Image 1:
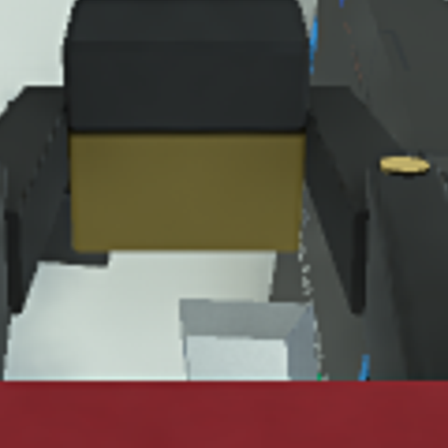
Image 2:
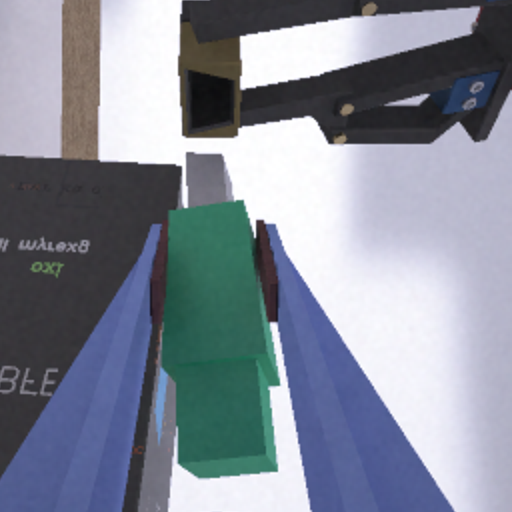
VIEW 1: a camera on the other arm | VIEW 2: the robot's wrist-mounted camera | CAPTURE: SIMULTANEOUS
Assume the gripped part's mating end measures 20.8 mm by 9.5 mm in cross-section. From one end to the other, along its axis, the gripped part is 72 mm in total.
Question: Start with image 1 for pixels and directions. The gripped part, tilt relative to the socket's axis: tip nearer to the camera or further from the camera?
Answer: further
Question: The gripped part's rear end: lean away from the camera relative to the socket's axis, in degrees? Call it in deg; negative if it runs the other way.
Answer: -3
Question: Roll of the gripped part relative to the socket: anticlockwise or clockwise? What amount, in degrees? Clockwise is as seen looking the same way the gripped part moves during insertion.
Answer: 11° anticlockwise
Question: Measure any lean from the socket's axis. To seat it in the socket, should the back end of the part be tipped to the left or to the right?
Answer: left
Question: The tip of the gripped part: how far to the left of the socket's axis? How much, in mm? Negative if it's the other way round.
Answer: -7.9
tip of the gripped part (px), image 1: (240, 319)
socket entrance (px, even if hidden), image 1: (186, 218)
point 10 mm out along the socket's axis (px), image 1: (186, 276)
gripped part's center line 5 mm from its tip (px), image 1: (242, 346)
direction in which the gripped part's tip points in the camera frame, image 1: [-0.09, -0.90, -0.43]
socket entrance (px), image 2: (210, 103)
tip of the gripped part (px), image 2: (210, 169)
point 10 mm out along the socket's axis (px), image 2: (210, 129)
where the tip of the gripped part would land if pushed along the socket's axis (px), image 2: (210, 122)
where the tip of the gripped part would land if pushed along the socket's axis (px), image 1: (243, 217)
